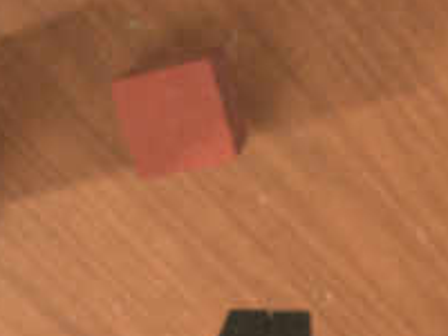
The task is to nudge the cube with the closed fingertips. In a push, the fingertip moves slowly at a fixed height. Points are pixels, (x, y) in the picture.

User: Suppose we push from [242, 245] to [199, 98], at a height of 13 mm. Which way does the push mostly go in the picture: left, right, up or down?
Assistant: up

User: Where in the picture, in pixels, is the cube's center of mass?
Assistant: [183, 111]

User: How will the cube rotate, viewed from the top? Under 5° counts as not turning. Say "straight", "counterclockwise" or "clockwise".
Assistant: counterclockwise
